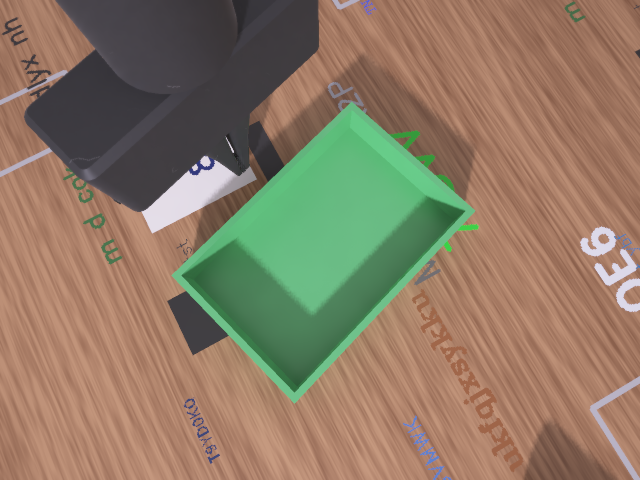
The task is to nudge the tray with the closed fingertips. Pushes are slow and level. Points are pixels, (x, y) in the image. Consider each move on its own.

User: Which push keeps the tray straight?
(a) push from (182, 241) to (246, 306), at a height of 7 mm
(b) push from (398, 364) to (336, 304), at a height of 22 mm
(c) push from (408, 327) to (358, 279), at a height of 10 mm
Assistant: (c)

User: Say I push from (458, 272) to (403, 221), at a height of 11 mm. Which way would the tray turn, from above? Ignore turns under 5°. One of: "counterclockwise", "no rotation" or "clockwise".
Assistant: counterclockwise

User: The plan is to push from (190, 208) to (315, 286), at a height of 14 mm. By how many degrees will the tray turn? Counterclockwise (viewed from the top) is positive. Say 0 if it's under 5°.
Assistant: 23

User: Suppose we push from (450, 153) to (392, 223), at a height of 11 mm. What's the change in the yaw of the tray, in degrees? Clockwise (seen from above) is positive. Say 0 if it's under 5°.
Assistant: 8

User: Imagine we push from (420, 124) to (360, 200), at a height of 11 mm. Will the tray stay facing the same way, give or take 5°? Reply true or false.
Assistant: true

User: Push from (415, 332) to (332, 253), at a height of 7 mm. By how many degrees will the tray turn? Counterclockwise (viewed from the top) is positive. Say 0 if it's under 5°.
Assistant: 0

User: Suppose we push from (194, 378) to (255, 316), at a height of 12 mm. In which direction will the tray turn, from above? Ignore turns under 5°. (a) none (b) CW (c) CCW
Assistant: a

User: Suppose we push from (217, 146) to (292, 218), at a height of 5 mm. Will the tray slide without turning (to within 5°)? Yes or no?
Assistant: Yes

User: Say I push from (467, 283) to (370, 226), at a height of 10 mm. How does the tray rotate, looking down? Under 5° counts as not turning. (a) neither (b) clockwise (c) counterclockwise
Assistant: c

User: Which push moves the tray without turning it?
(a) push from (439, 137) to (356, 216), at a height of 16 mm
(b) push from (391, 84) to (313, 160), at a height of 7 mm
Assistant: (a)
